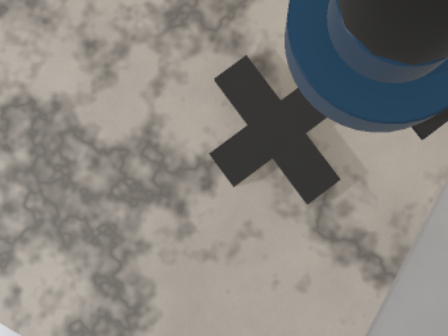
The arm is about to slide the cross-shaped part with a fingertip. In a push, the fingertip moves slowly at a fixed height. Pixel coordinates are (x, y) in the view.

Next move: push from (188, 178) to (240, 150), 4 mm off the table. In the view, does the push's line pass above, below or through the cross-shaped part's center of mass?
Through it

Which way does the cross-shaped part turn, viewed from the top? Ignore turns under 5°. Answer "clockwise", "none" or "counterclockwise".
none
